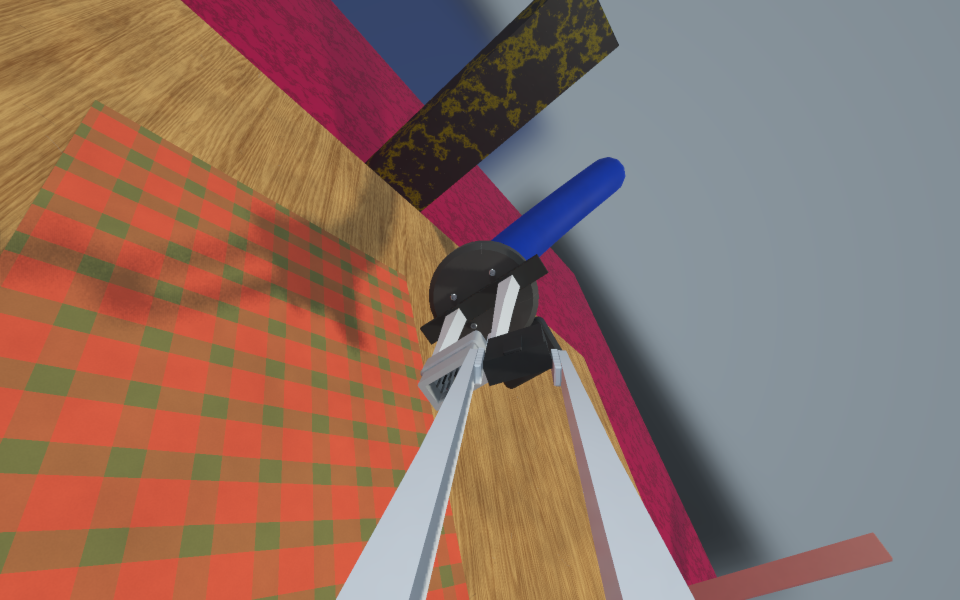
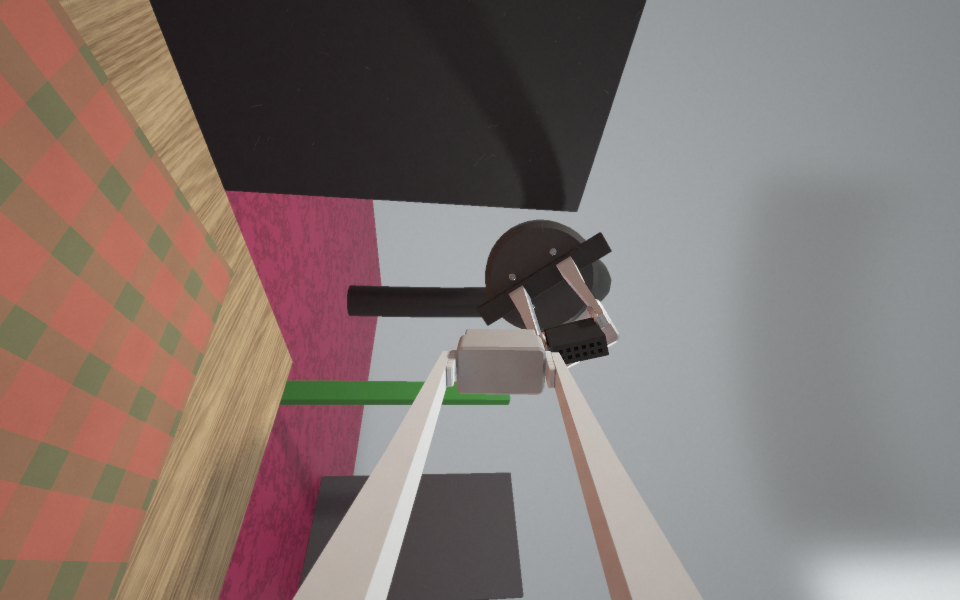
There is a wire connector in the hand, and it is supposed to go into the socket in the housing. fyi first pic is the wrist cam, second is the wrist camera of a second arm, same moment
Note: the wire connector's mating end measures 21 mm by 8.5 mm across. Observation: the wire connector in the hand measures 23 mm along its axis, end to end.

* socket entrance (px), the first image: [453, 382]
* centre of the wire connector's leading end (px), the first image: [517, 340]
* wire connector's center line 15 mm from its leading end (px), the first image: [517, 355]
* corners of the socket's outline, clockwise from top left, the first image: [425, 386], [469, 360], [482, 378], [438, 403]
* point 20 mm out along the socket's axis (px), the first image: [444, 407]
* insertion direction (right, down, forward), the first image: [0.08, -0.26, 0.96]
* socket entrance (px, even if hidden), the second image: [500, 346]
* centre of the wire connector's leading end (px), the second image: [580, 351]
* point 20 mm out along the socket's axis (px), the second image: [499, 330]
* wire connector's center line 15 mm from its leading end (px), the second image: [573, 338]
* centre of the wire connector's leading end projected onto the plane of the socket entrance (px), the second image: [580, 351]
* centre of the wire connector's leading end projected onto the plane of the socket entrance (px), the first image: [517, 340]

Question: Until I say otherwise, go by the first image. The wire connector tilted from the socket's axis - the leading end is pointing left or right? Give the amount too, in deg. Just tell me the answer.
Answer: 0°

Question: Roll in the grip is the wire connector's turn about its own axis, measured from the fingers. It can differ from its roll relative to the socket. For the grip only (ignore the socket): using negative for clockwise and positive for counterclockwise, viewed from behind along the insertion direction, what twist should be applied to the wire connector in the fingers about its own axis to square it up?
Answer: -19°

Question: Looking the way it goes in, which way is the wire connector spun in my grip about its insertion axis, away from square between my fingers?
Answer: Counterclockwise

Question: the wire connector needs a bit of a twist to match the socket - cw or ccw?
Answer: ccw

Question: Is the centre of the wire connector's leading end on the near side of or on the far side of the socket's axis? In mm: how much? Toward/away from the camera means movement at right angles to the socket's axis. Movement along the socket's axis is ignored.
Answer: 23.1 mm to the near side

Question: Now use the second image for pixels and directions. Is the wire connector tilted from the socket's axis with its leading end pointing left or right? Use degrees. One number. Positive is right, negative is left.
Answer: 0
